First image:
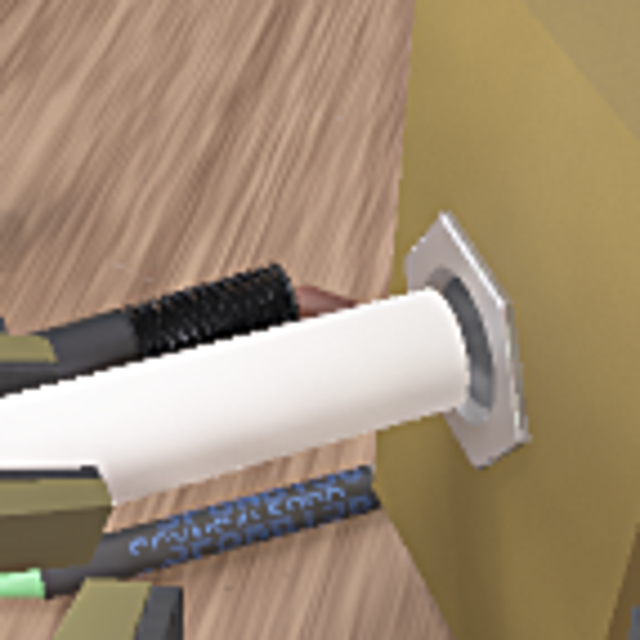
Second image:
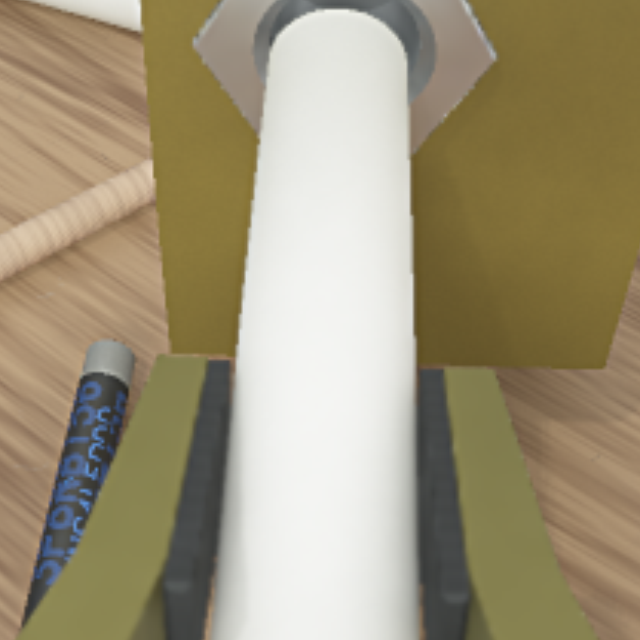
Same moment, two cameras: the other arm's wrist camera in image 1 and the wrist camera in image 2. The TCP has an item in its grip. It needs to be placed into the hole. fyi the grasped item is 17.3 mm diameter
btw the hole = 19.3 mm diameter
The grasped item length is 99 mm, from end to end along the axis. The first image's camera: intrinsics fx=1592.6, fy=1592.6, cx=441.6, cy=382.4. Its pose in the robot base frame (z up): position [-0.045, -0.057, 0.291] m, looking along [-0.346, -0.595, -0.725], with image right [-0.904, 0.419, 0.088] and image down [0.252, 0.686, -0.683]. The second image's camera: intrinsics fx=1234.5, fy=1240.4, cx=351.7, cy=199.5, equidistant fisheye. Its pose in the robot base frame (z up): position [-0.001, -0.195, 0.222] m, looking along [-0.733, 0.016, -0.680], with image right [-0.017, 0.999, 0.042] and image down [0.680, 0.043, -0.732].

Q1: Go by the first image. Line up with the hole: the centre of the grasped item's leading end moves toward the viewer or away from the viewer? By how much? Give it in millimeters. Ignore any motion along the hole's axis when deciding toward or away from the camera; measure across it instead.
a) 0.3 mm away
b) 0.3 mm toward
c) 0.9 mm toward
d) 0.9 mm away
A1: c
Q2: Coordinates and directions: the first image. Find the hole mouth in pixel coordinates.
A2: [457, 346]
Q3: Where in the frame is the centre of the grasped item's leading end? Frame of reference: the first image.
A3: [442, 348]
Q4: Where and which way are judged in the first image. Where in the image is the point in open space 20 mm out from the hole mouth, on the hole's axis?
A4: [327, 381]
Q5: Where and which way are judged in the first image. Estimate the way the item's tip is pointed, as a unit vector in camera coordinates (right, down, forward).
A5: [0.90, -0.25, 0.35]
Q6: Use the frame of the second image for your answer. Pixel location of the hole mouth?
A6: [344, 53]
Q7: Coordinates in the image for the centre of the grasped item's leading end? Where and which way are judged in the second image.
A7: [337, 66]
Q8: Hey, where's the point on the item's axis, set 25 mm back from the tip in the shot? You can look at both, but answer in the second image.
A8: [332, 203]
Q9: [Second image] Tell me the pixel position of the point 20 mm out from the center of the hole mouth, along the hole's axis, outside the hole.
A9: [340, 157]
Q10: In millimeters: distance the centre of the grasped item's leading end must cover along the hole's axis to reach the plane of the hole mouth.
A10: 2.1 mm
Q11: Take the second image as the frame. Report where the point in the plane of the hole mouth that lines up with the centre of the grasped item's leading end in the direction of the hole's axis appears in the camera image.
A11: [338, 56]
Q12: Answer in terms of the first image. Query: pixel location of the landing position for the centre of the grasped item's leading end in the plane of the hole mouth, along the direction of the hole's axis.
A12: [455, 344]
